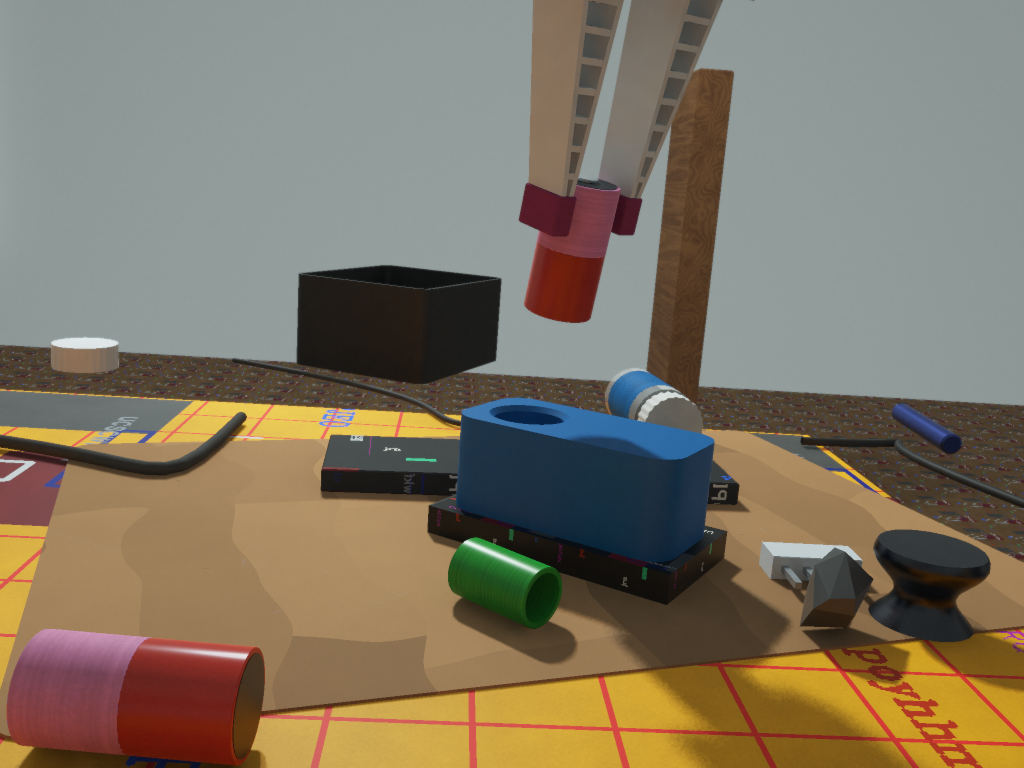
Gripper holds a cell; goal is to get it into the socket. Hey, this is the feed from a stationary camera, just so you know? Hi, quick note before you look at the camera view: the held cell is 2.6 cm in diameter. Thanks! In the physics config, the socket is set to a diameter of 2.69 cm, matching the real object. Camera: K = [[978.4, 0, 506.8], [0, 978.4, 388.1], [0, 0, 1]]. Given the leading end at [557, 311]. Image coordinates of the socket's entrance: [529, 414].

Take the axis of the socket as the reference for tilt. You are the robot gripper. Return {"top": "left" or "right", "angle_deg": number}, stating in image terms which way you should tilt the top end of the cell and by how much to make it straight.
{"top": "left", "angle_deg": 7}
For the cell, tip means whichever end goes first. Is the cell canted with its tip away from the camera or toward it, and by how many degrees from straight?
Tip away from the camera, 10°
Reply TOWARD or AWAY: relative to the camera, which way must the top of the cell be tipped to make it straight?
AWAY
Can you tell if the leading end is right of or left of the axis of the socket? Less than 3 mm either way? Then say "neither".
Right
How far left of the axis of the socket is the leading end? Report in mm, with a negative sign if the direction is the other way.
-7
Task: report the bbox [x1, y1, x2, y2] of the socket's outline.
[494, 406, 564, 423]
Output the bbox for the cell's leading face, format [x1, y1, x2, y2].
[523, 299, 590, 323]
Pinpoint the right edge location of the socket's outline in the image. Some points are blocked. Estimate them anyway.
[564, 417]
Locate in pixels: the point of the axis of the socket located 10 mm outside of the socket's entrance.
[531, 389]
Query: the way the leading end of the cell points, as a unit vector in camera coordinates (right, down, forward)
[-0.19, 0.91, 0.37]
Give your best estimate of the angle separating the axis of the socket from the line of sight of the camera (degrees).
77
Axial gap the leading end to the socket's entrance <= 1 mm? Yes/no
No
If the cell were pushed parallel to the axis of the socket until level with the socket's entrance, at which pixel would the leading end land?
[548, 413]
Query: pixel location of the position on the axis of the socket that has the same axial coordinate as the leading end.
[537, 311]
